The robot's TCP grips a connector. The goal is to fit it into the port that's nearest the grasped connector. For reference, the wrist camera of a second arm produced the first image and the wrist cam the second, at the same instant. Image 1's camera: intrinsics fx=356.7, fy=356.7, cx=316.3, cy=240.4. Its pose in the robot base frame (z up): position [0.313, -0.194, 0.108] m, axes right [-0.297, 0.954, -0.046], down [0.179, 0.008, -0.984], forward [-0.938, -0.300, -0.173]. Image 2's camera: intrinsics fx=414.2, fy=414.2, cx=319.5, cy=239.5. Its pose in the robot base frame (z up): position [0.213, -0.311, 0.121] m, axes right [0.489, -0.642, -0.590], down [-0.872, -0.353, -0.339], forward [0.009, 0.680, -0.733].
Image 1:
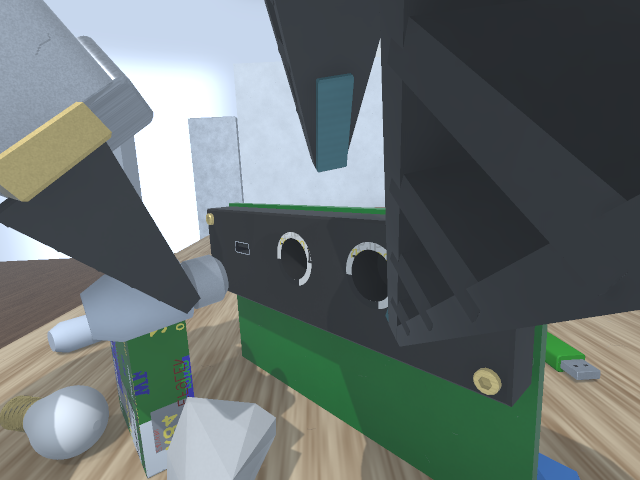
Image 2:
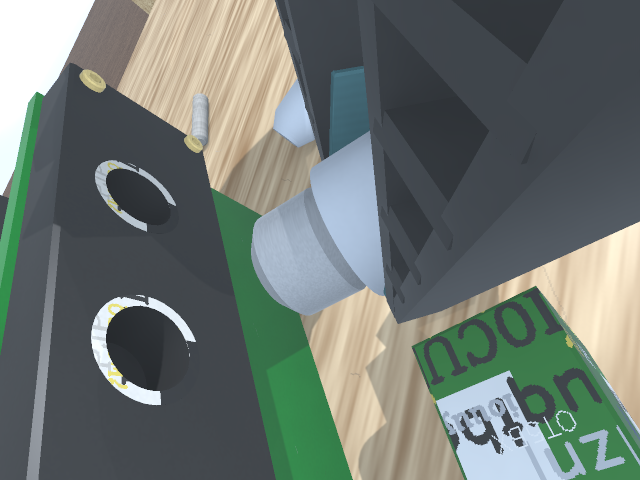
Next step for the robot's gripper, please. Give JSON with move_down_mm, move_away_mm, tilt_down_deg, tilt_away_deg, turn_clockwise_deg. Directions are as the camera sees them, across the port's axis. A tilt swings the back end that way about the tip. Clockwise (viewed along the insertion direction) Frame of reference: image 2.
{"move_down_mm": -3.1, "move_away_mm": 1.5, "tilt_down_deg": -8, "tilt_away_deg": -1, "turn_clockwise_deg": 0}
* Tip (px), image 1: x=221, y=275
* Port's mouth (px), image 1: x=293, y=258
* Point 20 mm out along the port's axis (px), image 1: x=251, y=268
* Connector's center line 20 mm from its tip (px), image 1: x=163, y=293
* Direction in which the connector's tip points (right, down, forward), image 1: [0.79, -0.23, 0.57]
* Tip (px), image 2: x=275, y=271
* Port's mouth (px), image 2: x=150, y=346
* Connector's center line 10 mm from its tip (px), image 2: x=329, y=242
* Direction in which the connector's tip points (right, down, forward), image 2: [-0.82, 0.47, 0.32]
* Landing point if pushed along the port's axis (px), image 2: x=156, y=363
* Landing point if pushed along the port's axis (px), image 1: x=288, y=259
